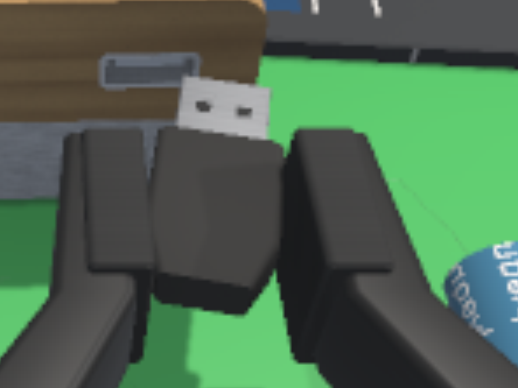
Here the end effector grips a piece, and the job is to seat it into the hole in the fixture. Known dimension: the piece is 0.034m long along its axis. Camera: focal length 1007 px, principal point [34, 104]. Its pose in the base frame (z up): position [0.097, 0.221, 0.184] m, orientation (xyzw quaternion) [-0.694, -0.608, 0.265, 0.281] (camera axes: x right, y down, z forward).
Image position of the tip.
[224, 92]
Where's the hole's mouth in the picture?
[149, 70]
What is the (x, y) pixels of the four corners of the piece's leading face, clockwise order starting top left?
[182, 74], [271, 86], [266, 109], [179, 97]
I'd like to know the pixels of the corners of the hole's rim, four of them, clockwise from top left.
[106, 59], [194, 57], [191, 82], [105, 83]
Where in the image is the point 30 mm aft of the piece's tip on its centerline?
[205, 267]
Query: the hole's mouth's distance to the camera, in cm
14.2 cm
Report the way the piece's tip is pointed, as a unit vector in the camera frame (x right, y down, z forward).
[0.21, -0.70, 0.69]
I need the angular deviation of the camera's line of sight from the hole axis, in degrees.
43 deg
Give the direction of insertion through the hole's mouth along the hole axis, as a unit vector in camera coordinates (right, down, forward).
[0.00, -0.70, 0.71]
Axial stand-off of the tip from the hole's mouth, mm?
3.5 mm
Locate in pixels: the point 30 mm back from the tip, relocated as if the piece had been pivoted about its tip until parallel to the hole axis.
[259, 270]
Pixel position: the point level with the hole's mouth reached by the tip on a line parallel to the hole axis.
[221, 74]
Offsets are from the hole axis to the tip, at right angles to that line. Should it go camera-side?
Yes.
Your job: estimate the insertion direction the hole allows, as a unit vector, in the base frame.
[-0.99, 0.12, 0.00]
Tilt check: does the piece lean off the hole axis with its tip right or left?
right
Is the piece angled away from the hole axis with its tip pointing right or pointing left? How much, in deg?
right, 12 deg
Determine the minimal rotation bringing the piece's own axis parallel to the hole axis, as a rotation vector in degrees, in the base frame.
[0, 0, 12]
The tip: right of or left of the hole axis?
right
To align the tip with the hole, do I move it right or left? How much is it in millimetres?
left, 9.7 mm
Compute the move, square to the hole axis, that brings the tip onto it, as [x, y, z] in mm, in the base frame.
[-1.2, -10.0, 1.0]
